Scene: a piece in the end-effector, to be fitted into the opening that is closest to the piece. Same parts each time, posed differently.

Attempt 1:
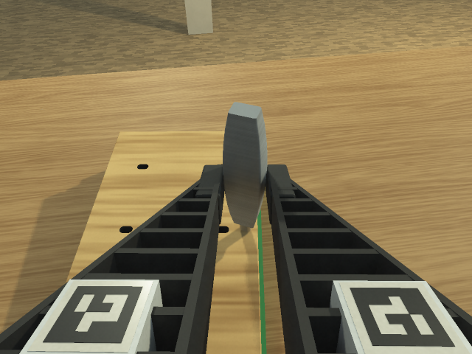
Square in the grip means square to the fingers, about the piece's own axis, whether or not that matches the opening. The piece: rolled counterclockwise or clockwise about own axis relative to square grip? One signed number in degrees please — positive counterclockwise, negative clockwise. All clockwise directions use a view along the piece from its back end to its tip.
-19
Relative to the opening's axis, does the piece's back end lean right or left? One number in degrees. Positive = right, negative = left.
0
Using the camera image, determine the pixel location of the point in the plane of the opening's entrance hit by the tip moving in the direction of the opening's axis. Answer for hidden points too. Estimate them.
(245, 229)
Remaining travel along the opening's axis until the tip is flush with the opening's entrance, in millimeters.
1 mm

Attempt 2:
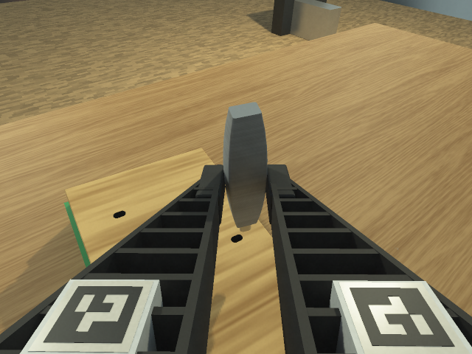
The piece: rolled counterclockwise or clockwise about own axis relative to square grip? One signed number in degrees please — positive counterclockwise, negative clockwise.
17
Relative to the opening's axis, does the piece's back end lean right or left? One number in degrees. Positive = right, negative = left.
-6
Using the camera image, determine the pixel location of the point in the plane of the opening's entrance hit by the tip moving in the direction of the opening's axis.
(242, 244)
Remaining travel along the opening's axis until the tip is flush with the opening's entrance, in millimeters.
13 mm

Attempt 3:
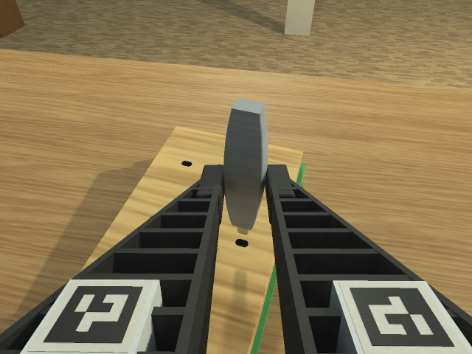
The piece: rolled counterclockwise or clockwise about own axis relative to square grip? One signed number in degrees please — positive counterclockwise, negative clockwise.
-17
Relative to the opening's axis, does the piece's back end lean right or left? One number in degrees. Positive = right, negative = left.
2
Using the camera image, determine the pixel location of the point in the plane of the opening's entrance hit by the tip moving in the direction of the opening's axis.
(243, 239)
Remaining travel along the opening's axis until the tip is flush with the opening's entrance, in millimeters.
6 mm

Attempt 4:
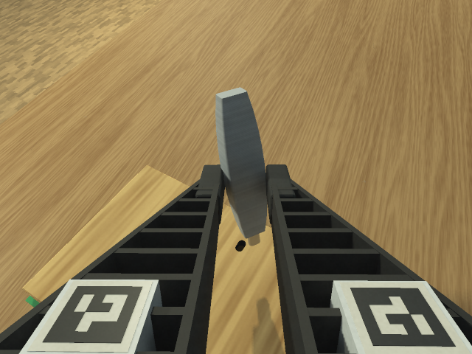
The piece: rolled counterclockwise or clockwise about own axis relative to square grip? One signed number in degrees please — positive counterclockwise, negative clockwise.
25
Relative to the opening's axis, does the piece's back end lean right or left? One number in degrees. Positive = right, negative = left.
-13
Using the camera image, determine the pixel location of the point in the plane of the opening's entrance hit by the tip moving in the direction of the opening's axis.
(252, 253)
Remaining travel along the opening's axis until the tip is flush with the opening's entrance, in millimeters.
10 mm

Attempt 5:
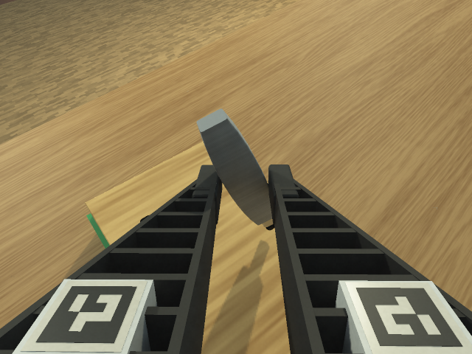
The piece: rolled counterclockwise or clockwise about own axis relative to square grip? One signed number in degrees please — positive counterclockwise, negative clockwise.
20
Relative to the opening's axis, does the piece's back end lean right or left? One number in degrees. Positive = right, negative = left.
-18
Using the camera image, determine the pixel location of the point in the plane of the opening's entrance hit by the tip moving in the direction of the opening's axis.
(268, 227)
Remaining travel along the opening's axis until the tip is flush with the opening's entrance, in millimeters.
4 mm
